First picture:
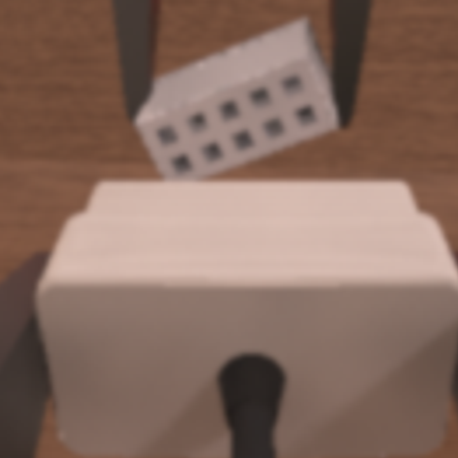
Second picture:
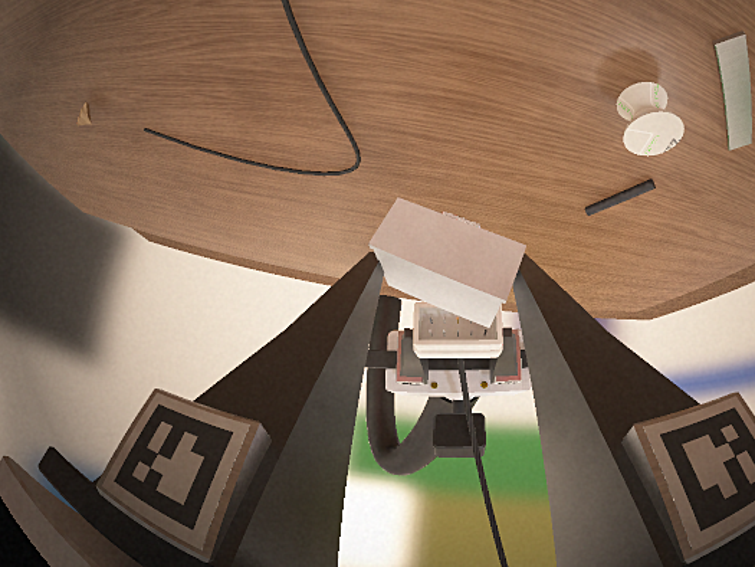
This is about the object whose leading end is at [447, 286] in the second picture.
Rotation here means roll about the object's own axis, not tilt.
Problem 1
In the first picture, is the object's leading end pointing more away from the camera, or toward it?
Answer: toward

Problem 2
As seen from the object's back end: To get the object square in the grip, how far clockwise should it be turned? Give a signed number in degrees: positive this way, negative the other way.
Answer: -23
